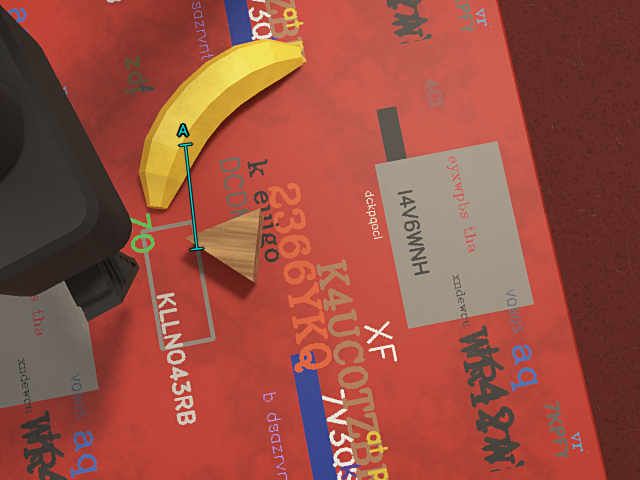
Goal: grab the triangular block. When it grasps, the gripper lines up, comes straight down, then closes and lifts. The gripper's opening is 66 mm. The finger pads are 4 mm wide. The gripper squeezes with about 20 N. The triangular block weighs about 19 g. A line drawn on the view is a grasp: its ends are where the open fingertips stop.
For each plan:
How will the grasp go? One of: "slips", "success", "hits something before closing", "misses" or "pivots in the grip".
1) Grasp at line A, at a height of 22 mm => hits something before closing
